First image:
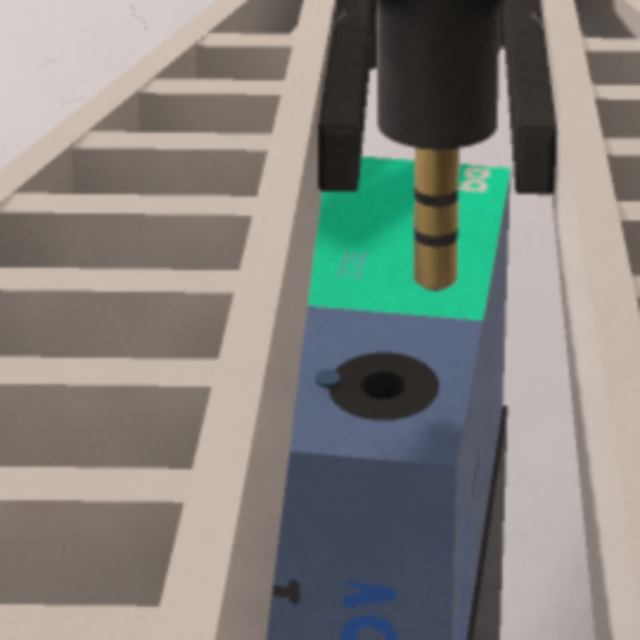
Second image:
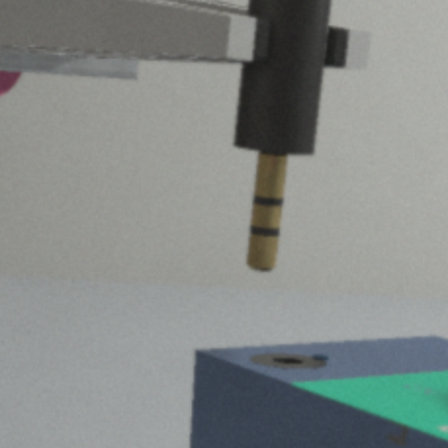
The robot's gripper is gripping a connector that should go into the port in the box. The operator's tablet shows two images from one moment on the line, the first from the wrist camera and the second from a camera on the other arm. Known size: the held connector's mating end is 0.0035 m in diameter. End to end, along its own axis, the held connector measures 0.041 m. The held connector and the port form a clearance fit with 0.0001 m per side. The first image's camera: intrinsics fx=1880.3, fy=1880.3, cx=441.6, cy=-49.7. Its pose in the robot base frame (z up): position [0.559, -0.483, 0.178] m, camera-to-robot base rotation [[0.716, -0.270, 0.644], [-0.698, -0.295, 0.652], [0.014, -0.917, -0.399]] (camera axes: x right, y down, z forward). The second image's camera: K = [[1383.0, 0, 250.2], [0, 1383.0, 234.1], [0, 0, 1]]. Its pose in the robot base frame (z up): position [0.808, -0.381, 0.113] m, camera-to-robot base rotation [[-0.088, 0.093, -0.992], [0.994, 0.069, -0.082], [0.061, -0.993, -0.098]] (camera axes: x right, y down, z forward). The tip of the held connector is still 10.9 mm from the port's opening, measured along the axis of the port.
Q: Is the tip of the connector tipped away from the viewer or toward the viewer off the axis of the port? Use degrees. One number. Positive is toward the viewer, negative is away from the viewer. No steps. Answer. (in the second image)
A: -3

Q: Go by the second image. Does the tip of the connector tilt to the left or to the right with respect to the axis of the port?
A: Left

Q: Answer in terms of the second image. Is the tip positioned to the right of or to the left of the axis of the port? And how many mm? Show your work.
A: Tip at (260, 269), port at (288, 361)
Gap along the axis ≈ 10.9 mm
Pushed straight in, it lands at (254, 362)
Its miss has a component of 33.3 px to the left
Scale that way ≈ 8.51 px/mm
Offset = 33.3 / 8.51 = 3.9 mm
So: Left, 3.9 mm

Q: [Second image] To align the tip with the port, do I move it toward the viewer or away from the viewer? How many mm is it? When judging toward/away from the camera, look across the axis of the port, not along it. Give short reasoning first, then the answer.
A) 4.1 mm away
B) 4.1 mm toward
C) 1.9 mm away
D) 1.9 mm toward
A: The second image: tip at (260, 269), port at (288, 361)
The first image: tip at (435, 283), port at (383, 385)
Let g be the gap along the axis, d the offset away from the second image's camera, and s the offset to the right in the second image
s ≈ -3.9 mm
In the second image it looks 10.4 mm out along the axis: 0.98 g + 0.19 d = 10.4
In the first image it looks 4.1 mm across the axis (right is positive): -0.69 d - 0.72 s = 4.1
Solving: g = 11.0 mm, d = -1.9 mm
So: C

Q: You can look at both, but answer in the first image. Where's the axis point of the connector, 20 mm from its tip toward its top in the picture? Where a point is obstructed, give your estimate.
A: (438, 52)

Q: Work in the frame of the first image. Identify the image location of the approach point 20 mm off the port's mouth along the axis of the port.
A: (383, 176)

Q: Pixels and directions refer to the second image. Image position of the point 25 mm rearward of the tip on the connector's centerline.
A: (284, 53)

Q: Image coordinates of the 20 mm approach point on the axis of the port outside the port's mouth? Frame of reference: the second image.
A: (298, 192)

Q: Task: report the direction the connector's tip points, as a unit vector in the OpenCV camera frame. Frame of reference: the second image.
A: [-0.11, 0.98, 0.15]

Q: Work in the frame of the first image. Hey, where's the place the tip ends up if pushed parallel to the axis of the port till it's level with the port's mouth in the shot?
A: (433, 395)
